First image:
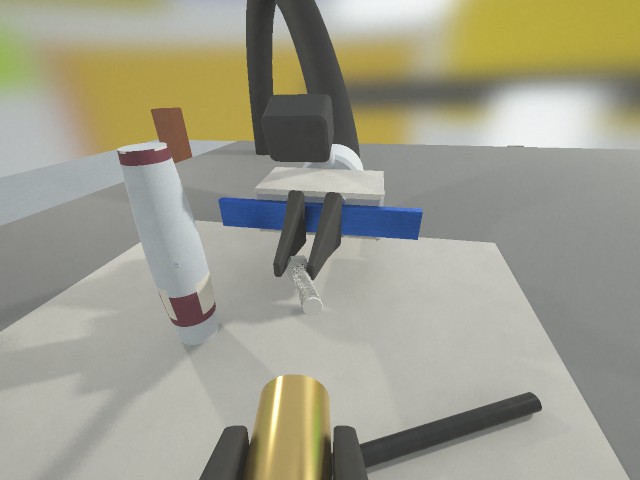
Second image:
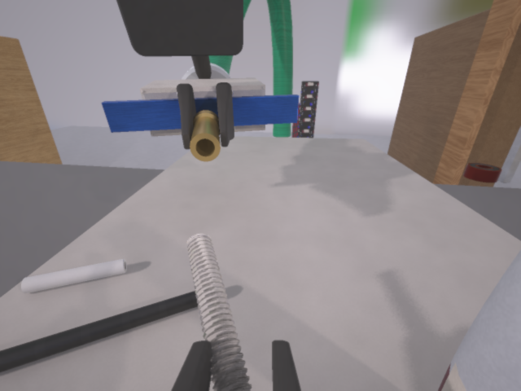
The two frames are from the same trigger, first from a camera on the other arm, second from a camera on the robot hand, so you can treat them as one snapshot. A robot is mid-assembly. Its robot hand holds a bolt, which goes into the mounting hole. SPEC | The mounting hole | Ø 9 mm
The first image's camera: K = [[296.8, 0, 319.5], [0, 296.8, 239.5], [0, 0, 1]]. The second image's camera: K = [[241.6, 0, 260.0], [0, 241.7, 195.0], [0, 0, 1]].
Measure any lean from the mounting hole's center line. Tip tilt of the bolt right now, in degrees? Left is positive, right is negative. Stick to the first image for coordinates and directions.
-10°
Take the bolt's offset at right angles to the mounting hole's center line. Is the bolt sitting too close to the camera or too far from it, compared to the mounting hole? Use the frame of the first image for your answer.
Too far
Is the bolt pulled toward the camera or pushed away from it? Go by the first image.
pushed
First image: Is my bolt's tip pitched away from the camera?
No.
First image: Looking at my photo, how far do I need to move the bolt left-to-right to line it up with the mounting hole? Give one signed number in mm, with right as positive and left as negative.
-3.3 mm
